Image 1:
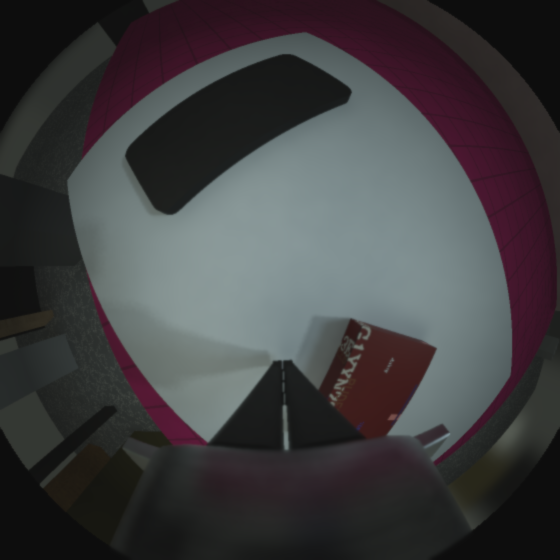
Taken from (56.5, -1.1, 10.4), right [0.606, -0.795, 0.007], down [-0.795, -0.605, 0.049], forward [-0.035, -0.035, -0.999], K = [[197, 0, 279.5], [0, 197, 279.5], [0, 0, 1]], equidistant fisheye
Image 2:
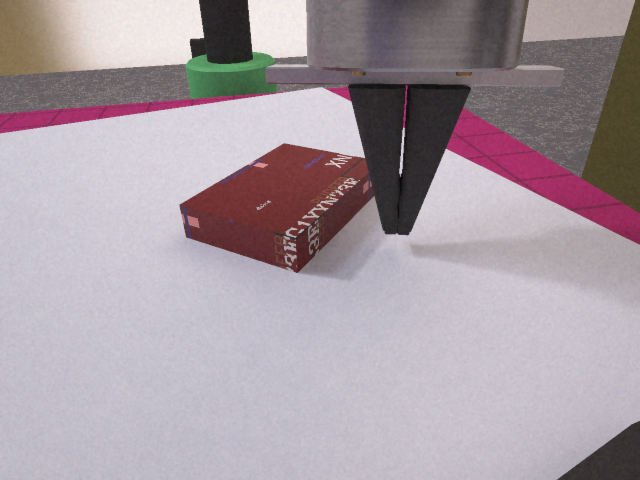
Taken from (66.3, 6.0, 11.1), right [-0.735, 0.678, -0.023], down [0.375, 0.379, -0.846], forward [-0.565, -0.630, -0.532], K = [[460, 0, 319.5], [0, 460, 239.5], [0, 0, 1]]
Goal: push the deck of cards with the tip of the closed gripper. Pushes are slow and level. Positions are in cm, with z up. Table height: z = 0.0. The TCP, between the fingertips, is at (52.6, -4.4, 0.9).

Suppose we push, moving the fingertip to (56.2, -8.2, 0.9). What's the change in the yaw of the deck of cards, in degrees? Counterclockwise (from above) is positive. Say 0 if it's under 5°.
-30
